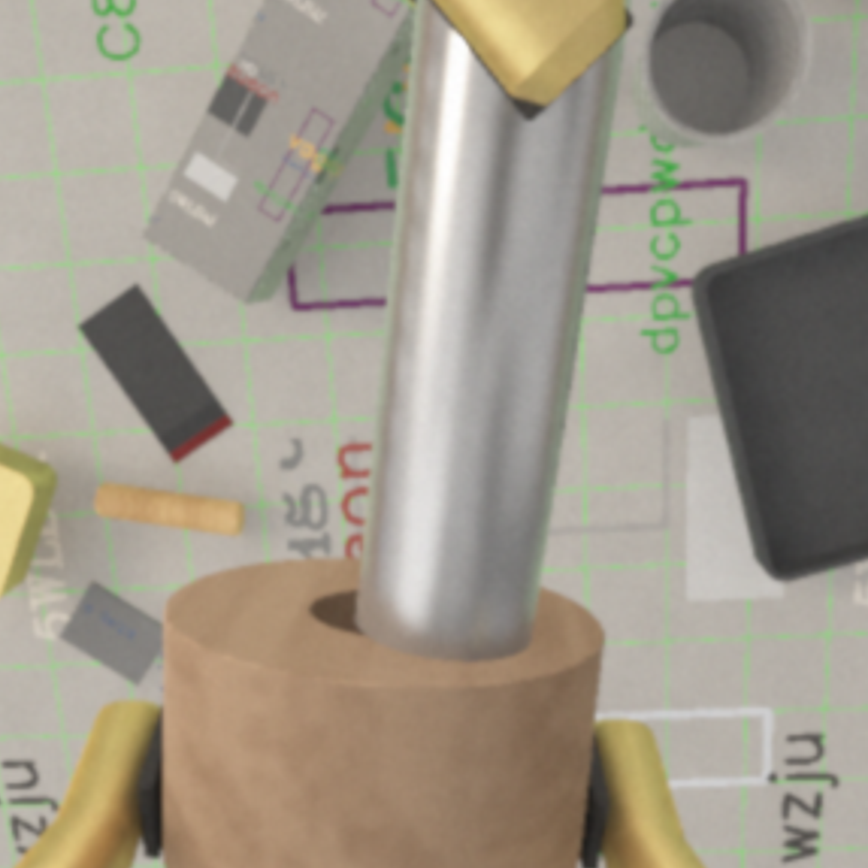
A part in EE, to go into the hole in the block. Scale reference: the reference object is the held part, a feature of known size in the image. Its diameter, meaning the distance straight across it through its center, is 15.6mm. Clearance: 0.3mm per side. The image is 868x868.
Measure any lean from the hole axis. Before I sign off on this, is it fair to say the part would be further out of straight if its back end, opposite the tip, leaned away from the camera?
No
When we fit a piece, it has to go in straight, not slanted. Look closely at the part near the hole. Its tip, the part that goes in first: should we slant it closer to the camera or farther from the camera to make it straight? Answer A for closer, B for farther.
A
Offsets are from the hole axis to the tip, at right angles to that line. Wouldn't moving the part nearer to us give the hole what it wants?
No
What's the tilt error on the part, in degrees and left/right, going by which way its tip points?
3° left
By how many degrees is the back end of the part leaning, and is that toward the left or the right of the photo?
3°, toward the right.
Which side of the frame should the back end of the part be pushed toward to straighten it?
Left
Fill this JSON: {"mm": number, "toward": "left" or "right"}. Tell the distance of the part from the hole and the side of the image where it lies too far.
{"mm": 4.4, "toward": "right"}
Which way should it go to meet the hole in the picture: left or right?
Left
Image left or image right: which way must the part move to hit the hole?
Image left
